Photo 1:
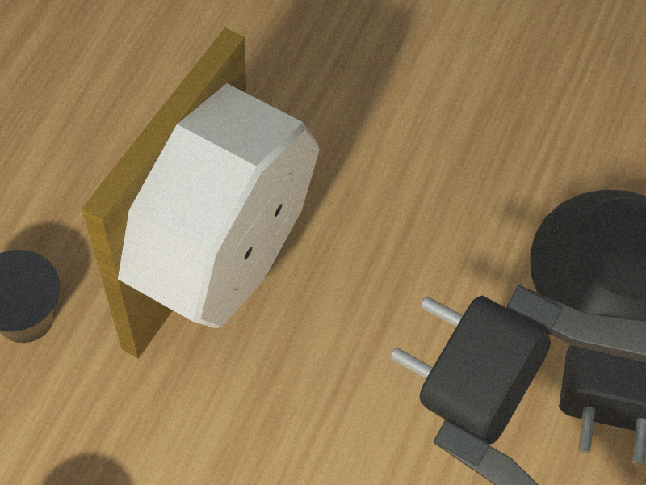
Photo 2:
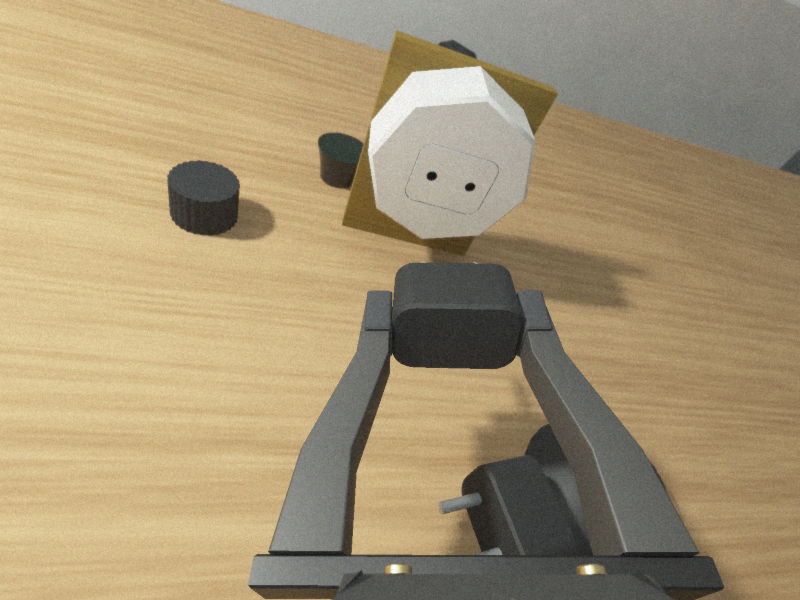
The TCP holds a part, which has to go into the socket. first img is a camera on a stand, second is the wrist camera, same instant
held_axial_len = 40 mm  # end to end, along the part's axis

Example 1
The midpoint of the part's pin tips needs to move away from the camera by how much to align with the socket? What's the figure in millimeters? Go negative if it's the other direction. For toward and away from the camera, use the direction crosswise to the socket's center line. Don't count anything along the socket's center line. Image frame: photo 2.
+2.2

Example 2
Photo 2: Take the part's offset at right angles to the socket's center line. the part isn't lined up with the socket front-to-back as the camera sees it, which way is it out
forward, toward the camera

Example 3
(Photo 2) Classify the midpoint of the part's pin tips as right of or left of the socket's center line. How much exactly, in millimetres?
Left, 4.8 mm

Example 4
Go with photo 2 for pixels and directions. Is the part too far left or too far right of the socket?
left

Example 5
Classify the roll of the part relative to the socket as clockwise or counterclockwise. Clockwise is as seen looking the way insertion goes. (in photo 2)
Counterclockwise

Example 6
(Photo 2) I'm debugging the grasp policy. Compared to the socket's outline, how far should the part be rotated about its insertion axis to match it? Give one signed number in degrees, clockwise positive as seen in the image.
18.2°

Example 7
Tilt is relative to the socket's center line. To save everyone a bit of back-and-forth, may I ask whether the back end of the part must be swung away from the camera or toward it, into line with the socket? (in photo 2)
Away

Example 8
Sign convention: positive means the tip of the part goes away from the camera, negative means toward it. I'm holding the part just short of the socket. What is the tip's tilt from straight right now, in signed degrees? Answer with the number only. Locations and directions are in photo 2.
10.8

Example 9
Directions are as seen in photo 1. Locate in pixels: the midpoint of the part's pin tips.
(408, 327)

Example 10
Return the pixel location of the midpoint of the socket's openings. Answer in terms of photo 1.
(263, 231)

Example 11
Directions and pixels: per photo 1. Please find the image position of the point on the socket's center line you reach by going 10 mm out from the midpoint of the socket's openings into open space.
(289, 245)

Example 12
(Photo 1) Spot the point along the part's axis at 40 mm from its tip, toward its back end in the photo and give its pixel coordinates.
(518, 387)

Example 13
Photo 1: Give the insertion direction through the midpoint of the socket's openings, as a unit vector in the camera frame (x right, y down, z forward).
[-0.86, -0.46, 0.21]

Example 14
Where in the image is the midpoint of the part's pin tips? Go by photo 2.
(448, 266)

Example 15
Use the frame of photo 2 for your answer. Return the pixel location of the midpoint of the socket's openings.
(451, 181)

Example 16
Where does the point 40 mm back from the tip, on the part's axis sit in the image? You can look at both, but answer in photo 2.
(455, 339)

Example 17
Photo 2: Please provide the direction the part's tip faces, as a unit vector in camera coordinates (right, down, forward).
[0.03, -0.61, 0.79]

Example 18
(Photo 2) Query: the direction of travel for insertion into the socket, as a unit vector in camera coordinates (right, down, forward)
[0.00, -0.75, 0.67]

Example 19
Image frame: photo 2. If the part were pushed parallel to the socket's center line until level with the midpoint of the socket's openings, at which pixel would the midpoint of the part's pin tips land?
(440, 179)

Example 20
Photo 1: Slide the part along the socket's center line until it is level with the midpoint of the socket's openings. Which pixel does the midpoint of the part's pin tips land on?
(255, 244)

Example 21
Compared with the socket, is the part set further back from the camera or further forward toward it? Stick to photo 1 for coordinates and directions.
Further forward

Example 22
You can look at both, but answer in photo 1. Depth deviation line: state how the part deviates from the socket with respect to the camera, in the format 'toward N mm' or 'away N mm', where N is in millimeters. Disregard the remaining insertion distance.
toward 2.0 mm
